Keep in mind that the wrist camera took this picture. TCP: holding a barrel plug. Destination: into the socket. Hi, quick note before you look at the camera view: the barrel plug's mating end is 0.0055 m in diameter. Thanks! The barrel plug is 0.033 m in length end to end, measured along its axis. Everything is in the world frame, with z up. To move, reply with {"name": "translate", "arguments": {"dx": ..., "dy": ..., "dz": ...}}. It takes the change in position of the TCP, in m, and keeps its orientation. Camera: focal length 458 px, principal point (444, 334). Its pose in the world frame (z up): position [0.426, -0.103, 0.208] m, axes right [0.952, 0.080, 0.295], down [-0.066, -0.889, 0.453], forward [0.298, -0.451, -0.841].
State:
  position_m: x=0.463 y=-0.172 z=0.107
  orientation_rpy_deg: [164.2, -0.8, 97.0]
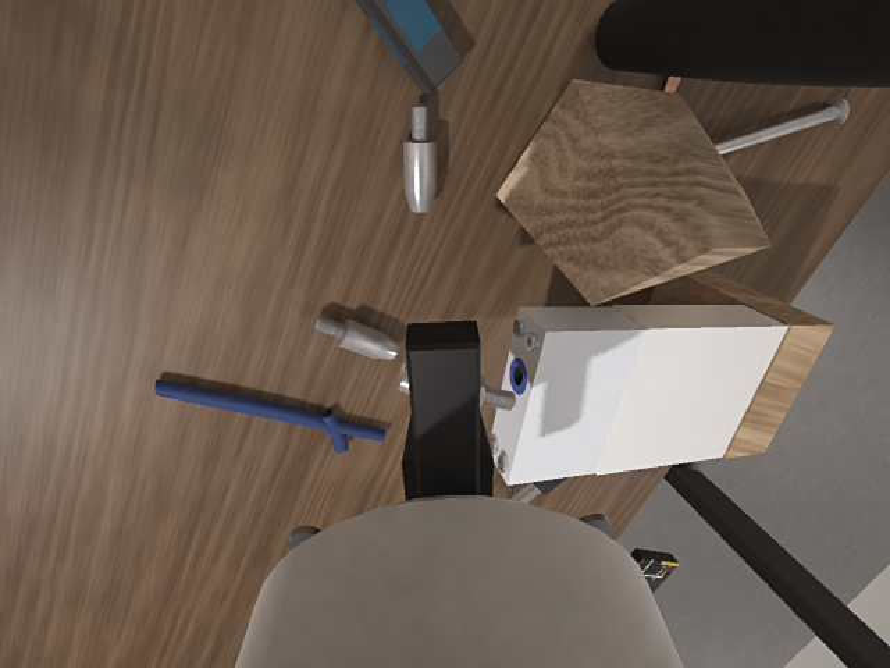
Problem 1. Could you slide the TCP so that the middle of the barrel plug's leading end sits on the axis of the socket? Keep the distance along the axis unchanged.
{"name": "translate", "arguments": {"dx": 0.000, "dy": 0.000, "dz": -0.013}}

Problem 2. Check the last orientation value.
[164.2, -0.8, 97.0]

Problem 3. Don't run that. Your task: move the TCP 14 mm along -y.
{"name": "translate", "arguments": {"dx": 0.000, "dy": -0.014, "dz": 0.000}}
